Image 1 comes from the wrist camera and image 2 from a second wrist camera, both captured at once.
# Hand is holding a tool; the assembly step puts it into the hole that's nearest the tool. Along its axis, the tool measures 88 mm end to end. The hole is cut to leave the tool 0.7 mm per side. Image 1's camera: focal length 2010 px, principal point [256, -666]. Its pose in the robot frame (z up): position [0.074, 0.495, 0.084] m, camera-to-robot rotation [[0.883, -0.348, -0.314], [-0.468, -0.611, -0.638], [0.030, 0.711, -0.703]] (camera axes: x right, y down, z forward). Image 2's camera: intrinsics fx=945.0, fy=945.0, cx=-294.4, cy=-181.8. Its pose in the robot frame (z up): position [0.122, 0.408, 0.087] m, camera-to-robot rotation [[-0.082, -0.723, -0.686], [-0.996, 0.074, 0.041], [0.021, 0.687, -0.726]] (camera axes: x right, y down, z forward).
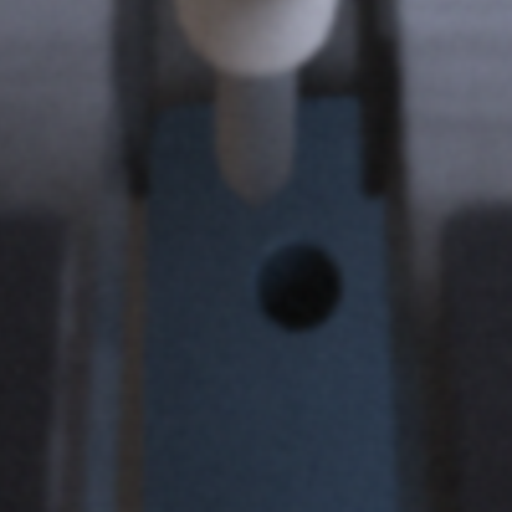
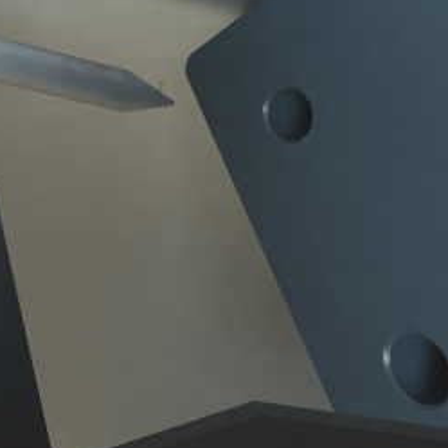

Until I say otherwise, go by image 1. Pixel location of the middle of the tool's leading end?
[256, 203]

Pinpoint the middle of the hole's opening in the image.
[296, 283]

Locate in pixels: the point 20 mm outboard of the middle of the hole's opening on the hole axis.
[291, 188]

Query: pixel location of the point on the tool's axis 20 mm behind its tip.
[256, 89]

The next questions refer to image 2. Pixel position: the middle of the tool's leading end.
[171, 102]

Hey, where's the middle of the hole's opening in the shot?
[287, 114]

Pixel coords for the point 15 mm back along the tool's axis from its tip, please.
[82, 80]

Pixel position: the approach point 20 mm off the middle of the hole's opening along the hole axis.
[170, 89]

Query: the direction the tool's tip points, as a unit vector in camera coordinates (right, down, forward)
[0.92, 0.28, 0.28]

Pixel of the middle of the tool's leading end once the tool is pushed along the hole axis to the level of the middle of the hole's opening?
[272, 124]

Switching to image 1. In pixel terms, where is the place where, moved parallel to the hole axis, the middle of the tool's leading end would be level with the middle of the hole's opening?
[263, 285]

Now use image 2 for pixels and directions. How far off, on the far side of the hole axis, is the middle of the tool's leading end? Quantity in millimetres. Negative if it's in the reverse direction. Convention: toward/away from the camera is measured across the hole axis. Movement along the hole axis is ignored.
2.2

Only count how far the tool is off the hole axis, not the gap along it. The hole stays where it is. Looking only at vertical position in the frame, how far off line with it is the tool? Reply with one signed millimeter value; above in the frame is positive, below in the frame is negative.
-1.7 mm

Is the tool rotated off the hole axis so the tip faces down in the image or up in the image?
Down
